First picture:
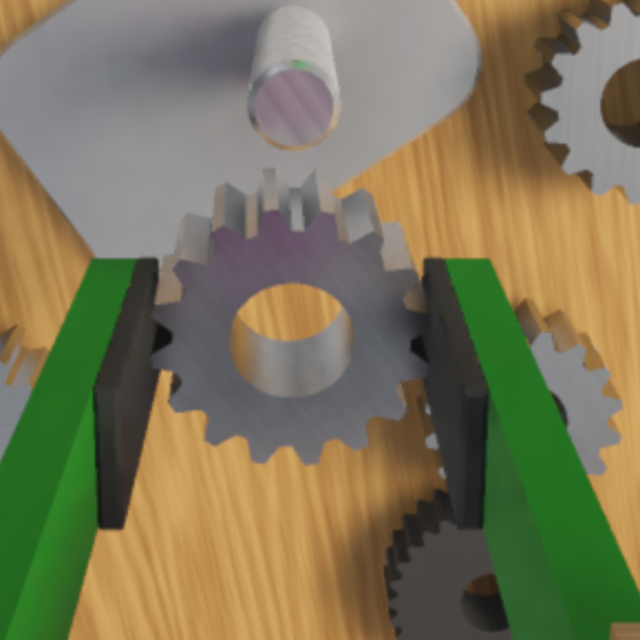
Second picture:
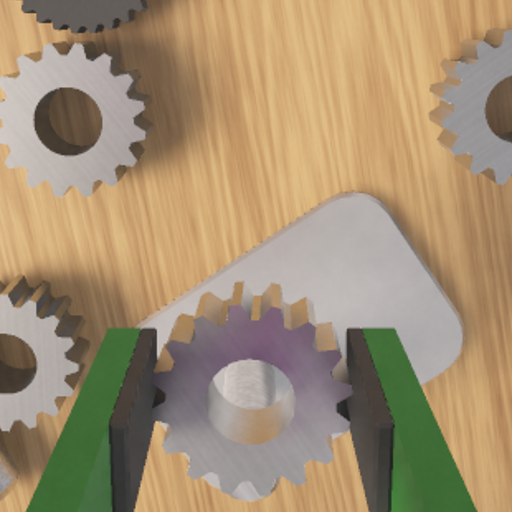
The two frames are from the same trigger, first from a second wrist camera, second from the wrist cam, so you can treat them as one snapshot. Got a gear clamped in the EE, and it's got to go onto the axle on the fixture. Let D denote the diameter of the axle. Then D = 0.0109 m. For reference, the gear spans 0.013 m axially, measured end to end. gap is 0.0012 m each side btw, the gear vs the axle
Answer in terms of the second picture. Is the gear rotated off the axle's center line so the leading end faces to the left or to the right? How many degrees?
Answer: Right, 2 degrees

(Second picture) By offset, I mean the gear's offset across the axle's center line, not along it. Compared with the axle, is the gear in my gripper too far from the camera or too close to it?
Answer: It's too close to the camera.
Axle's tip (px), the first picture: (293, 107)
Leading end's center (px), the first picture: (288, 289)
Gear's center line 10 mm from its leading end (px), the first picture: (291, 328)
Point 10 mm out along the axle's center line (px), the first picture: (294, 129)
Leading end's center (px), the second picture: (253, 370)
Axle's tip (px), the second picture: (249, 476)
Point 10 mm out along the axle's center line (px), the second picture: (249, 509)
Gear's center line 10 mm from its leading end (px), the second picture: (251, 394)
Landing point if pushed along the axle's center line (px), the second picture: (253, 362)
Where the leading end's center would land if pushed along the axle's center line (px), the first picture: (288, 278)

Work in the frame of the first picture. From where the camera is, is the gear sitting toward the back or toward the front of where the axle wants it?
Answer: back

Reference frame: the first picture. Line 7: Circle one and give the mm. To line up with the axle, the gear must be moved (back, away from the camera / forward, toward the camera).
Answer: Forward, toward the camera, 20.9 mm
